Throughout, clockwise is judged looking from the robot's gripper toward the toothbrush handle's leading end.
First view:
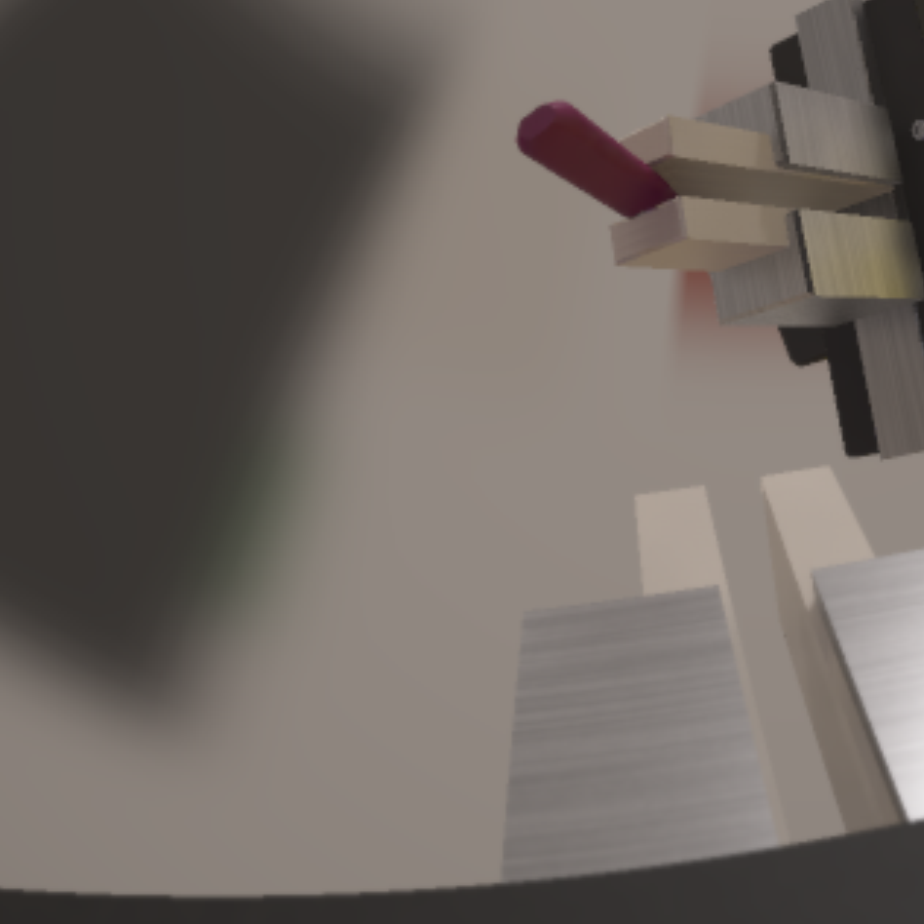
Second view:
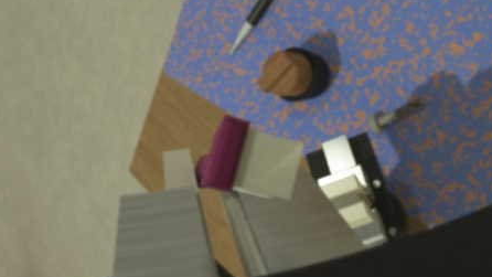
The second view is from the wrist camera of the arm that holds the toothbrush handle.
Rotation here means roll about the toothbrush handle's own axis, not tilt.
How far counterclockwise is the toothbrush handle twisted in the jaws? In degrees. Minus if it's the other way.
-25
